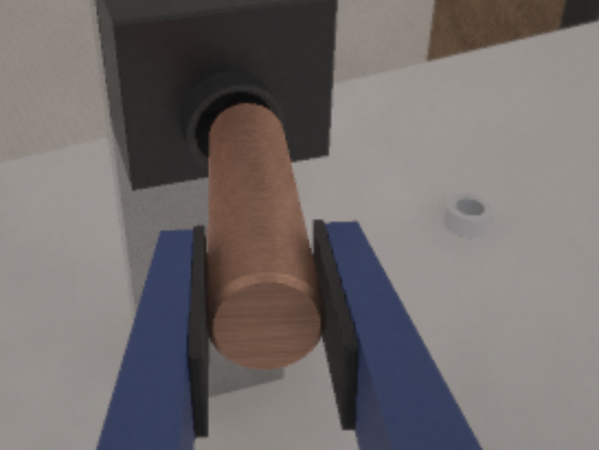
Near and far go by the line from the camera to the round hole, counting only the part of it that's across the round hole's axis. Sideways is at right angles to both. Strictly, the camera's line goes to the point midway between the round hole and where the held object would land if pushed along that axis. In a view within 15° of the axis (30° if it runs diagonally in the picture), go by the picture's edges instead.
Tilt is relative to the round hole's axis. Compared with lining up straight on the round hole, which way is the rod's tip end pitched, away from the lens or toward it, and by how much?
Away from the lens, 13°

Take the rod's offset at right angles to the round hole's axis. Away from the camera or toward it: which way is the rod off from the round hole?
toward

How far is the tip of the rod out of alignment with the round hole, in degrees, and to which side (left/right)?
10 degrees, right

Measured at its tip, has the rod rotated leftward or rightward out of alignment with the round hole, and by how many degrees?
Rightward, 10°
